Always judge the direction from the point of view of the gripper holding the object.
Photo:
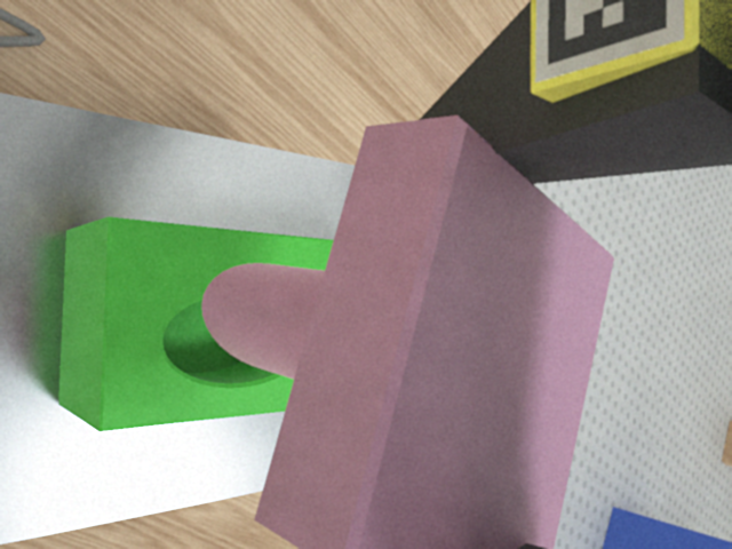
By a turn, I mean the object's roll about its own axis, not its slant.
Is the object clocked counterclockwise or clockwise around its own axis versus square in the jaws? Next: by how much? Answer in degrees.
Clockwise, 14°
